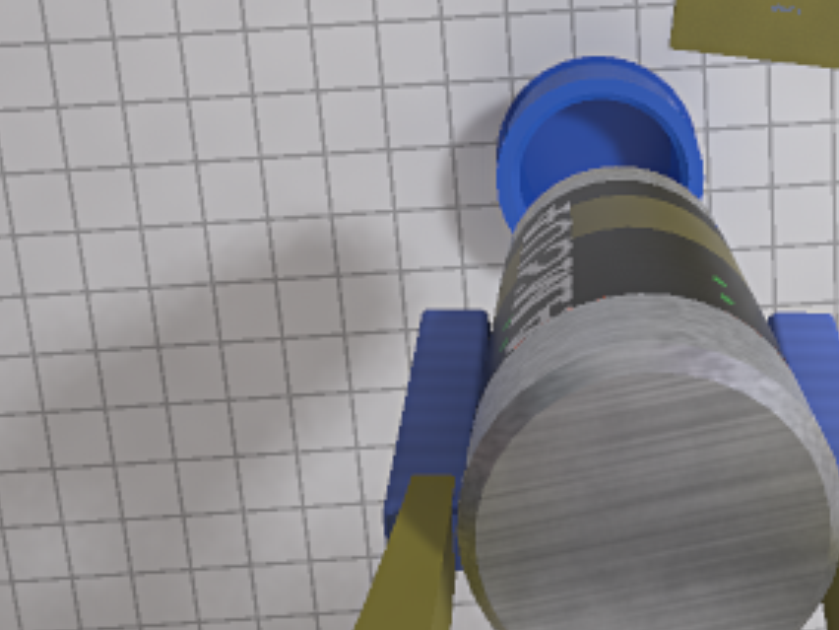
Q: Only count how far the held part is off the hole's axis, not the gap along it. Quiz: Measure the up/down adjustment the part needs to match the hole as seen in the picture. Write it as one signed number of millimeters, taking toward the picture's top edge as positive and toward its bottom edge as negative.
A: -5.9 mm

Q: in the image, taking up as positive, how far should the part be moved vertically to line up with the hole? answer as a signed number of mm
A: -5.9 mm
